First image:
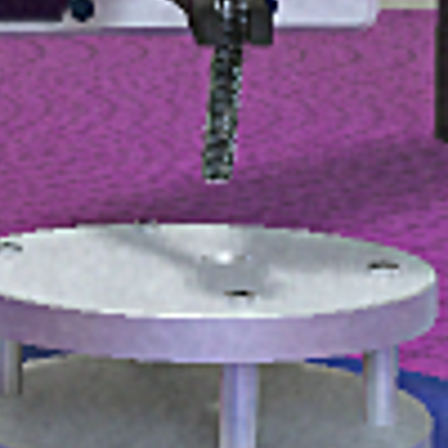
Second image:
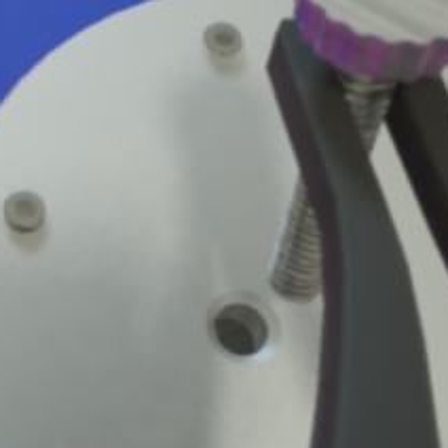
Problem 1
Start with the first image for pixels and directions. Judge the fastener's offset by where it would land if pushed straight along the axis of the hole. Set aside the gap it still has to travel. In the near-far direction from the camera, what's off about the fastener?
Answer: It's too near the camera.

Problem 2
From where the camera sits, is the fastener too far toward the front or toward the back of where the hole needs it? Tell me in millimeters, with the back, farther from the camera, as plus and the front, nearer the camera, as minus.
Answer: -1 mm

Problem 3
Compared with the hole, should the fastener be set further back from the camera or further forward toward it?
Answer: Further back

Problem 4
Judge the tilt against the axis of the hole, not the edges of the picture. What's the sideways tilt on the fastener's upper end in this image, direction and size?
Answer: Right, 4°

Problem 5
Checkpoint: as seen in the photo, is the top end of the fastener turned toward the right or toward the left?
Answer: right

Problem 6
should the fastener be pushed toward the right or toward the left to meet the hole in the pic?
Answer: toward the right

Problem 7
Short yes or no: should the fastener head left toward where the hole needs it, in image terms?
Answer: No

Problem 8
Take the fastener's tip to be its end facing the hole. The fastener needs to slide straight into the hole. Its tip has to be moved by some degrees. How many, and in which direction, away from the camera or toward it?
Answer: 17 degrees, toward the camera.

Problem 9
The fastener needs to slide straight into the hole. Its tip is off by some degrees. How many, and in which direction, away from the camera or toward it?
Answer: 17 degrees, away from the camera.
